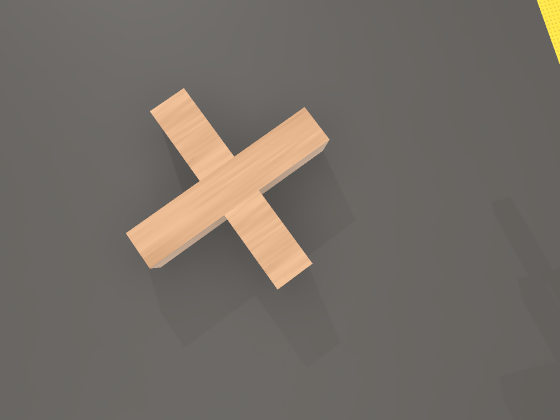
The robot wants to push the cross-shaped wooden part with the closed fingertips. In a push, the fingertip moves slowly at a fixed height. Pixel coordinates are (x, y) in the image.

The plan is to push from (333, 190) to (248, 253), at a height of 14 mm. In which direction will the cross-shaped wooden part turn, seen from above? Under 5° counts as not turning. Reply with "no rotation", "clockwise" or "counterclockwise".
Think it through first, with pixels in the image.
In the image, it goes mostly left.
The center of mass is at (230, 189).
The push's line passes below the center of mass.
Pushing left, below the center of mass, turns it clockwise.
Answer: clockwise
